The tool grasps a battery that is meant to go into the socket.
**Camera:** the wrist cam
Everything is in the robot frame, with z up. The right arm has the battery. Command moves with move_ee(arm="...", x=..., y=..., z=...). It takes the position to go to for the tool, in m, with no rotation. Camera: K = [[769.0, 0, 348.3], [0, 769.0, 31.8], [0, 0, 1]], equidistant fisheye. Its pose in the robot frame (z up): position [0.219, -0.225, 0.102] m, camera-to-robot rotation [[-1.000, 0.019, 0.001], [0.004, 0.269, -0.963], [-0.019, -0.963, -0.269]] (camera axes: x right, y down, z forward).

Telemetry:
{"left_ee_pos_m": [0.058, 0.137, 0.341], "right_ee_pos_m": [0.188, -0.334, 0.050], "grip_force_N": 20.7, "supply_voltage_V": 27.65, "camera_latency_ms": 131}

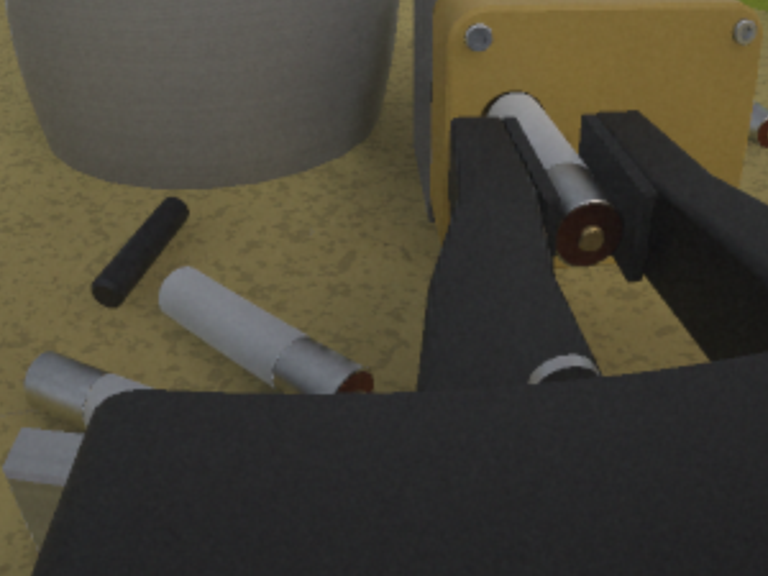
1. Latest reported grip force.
20.7 N
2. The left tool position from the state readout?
[0.058, 0.137, 0.341]
